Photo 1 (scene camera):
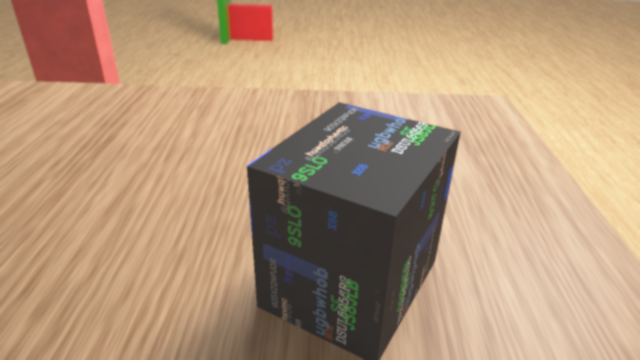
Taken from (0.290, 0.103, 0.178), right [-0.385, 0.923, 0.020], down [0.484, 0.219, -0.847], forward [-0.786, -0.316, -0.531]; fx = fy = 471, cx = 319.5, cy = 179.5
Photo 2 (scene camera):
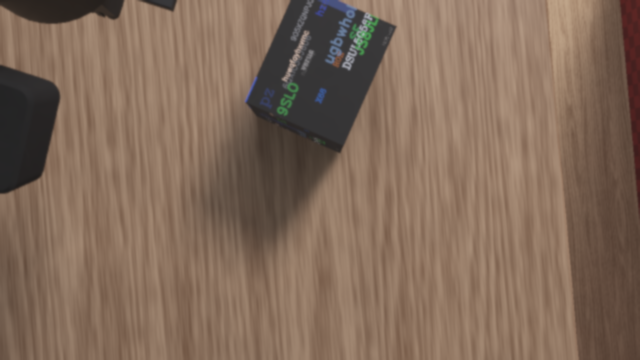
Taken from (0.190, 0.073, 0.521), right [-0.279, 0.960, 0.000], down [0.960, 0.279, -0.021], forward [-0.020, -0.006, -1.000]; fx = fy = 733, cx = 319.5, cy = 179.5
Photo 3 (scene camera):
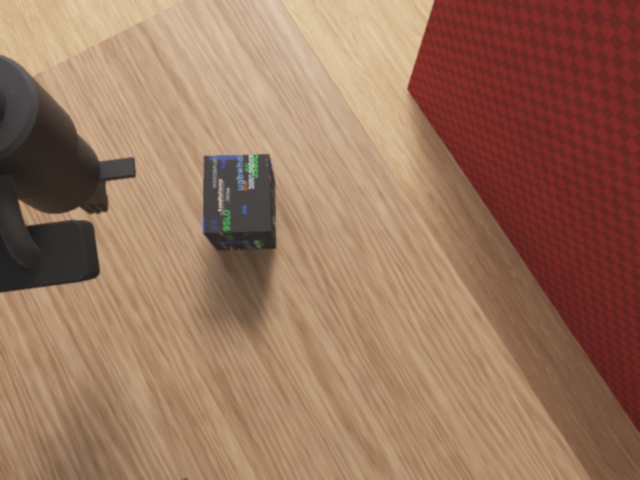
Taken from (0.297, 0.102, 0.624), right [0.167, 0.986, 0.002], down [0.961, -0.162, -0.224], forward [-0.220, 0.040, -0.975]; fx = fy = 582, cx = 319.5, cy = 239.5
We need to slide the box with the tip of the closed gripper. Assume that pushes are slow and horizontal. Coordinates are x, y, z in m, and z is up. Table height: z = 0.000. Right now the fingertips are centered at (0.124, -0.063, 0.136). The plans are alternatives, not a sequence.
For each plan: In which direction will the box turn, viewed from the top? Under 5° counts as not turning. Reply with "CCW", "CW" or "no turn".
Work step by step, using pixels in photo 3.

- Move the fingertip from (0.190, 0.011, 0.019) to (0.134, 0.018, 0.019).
Center of mass: (241, 204)
Path: (215, 285) to (216, 232)
Looking along the push, its line passes 0.030 m left of the center of mass.
Pushing on the left turns it clockwise.
Answer: CW

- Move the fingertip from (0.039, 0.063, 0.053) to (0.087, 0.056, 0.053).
Center of mass: (241, 204)
Path: (240, 131) to (240, 174)
Looking along the push, its line passes 0.001 m left of the center of mass.
That leaves almost no lever to turn it.
Answer: no turn
